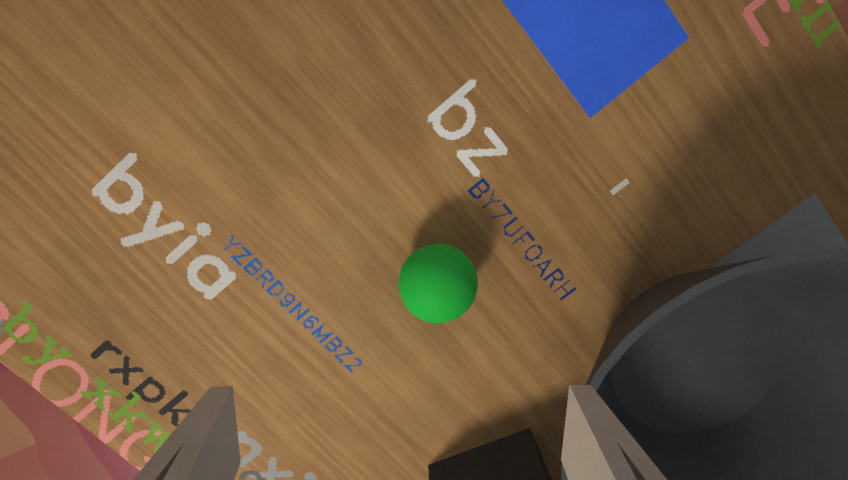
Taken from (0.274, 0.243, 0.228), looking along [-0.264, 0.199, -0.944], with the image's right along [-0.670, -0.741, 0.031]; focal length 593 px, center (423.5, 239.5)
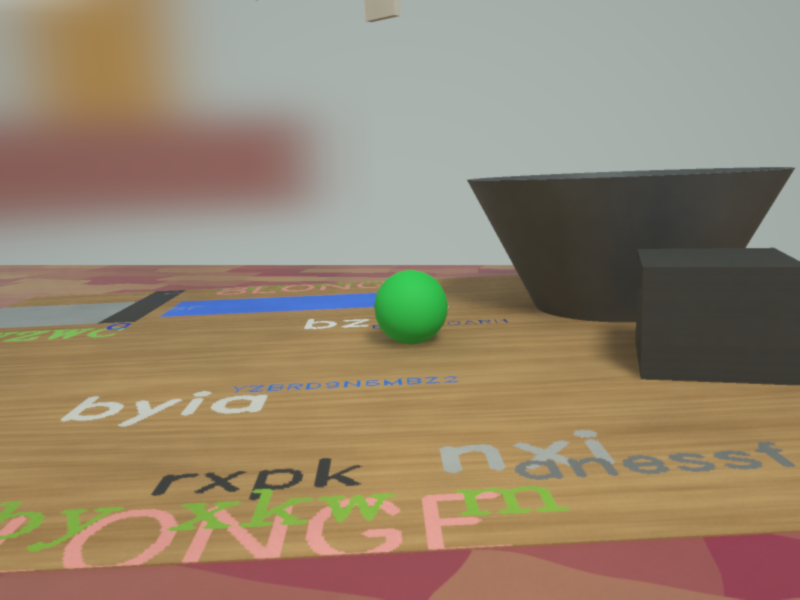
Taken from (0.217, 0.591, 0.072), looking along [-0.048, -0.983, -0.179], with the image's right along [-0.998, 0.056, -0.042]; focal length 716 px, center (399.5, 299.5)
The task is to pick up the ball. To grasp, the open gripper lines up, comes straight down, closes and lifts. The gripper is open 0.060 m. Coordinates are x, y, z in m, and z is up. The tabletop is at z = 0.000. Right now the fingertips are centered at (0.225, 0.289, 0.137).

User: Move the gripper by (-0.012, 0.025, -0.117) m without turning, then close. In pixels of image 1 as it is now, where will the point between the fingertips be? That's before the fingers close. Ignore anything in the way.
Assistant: (375, 290)

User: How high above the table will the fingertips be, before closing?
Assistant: 0.019 m

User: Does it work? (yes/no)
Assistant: no

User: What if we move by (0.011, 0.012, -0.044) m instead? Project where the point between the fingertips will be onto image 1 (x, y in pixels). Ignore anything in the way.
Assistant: (338, 314)

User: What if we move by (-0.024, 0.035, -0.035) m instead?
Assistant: (366, 474)
